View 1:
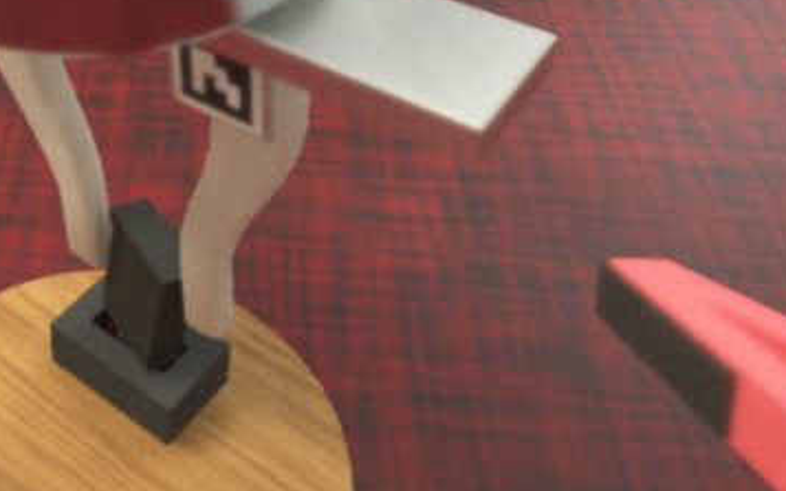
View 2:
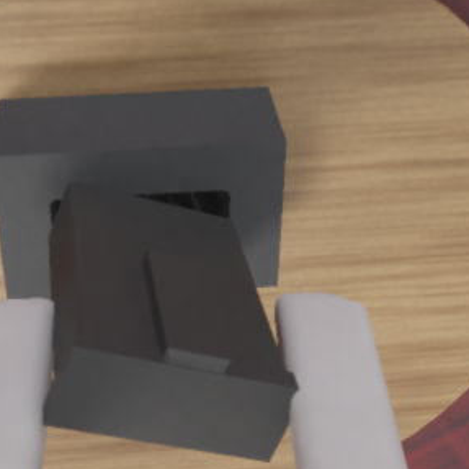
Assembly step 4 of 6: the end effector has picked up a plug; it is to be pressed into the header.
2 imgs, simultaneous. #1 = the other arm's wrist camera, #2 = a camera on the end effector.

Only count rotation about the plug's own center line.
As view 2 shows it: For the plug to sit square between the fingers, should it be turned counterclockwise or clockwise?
Counterclockwise

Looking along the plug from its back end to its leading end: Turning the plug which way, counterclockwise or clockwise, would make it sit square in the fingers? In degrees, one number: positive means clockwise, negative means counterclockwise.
-21

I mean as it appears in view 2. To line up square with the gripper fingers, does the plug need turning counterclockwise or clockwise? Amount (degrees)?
Counterclockwise, 21°

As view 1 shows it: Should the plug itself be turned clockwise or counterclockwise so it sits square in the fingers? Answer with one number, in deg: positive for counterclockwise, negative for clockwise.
21

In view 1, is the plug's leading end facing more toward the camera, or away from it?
Away
